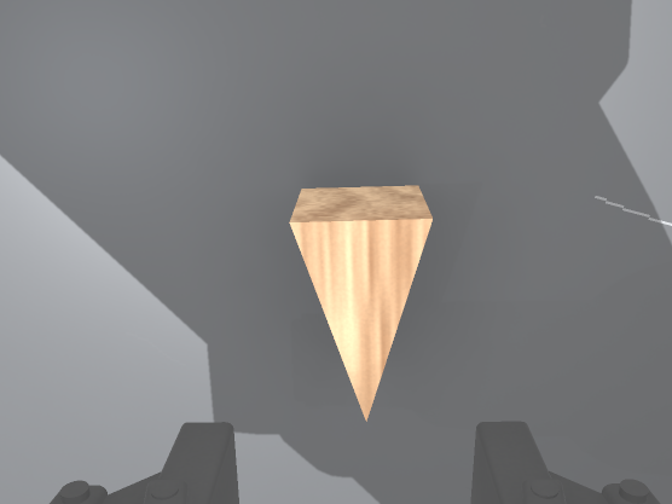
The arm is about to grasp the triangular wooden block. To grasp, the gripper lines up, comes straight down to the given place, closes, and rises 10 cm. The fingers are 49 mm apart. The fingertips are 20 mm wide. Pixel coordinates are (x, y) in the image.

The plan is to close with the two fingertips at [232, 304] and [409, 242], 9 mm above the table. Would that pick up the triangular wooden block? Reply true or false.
false
